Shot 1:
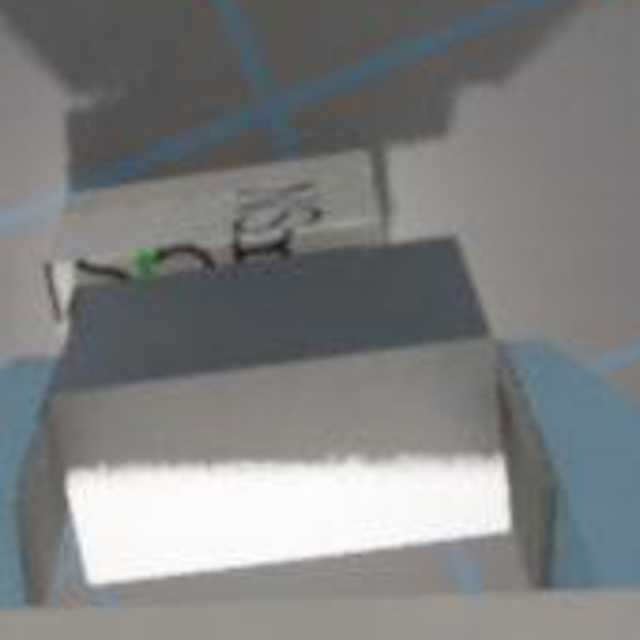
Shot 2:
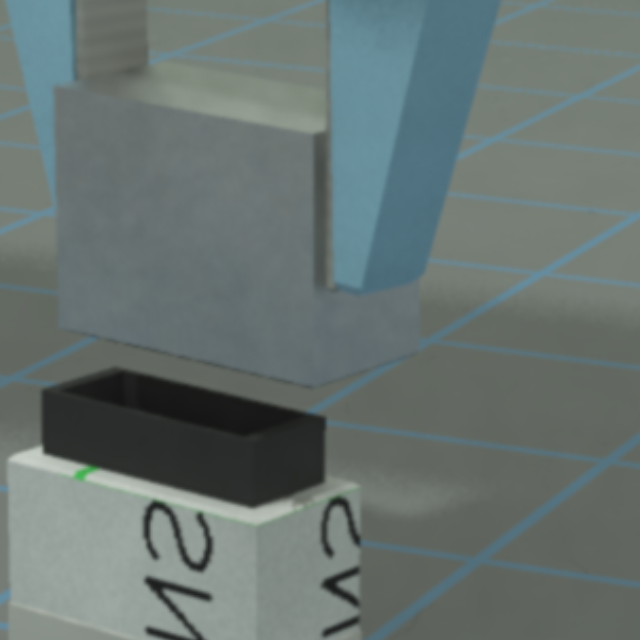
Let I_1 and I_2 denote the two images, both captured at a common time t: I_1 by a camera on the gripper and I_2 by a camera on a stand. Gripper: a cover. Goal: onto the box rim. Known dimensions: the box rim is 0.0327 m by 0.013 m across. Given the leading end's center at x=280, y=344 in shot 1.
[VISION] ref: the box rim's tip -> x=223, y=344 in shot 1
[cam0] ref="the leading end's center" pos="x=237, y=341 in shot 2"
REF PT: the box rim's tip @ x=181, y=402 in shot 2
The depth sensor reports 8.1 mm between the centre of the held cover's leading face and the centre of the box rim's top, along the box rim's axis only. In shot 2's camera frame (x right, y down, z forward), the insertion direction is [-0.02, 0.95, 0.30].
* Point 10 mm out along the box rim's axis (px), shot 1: x=221, y=379
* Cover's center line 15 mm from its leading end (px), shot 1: x=282, y=401
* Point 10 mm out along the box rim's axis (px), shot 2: x=181, y=320
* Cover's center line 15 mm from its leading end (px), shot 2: x=236, y=215
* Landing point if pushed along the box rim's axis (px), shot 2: x=237, y=409
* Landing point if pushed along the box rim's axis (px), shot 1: x=279, y=317

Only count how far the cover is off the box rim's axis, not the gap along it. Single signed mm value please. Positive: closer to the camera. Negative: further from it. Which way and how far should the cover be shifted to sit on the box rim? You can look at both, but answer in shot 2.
-2.6

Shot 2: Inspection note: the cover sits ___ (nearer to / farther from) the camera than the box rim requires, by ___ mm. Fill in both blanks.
Nearer to, 2.6 mm

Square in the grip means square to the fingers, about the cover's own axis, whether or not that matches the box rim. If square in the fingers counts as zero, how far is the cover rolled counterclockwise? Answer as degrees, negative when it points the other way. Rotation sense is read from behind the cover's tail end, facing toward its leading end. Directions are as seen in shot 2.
6

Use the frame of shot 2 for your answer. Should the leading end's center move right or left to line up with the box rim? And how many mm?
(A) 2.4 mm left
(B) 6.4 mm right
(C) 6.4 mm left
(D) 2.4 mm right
C

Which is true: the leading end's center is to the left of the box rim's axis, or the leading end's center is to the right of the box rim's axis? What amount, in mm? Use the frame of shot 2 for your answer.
6.4 mm right
